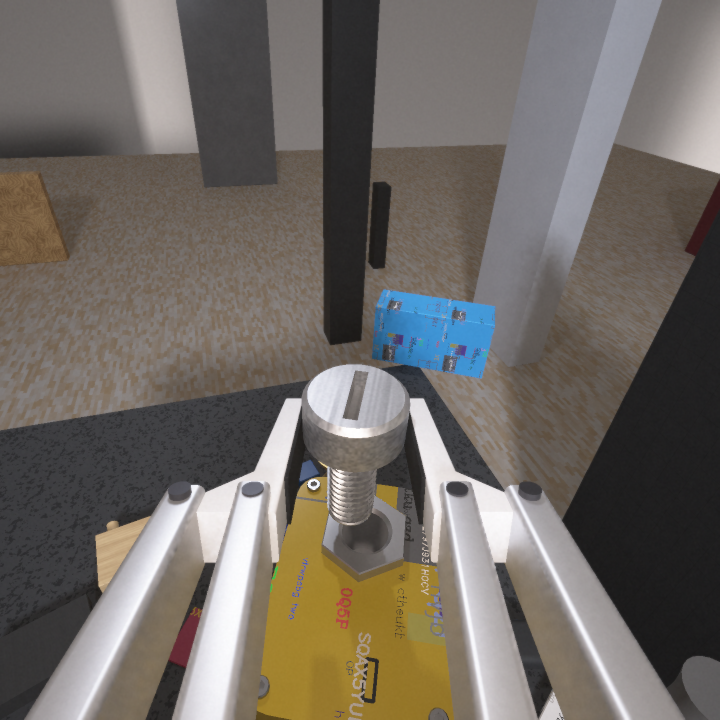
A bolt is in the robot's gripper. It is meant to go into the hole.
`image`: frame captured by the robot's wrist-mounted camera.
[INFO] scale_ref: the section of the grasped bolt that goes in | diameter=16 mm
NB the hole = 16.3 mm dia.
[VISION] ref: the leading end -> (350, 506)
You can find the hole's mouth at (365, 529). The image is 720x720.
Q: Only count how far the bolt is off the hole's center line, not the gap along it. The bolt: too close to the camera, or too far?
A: Too far

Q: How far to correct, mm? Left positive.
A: -5.8 mm

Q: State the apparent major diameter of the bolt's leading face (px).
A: 42 px

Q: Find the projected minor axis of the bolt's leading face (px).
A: 36 px

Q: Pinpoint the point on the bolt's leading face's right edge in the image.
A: (371, 508)

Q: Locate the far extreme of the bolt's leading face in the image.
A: (351, 489)

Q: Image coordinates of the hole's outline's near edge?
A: (364, 551)

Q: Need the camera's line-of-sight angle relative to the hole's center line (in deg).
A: 33°

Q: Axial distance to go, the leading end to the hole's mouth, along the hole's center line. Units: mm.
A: 8.3 mm

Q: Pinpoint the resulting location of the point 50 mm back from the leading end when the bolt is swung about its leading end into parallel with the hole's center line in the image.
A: (355, 396)
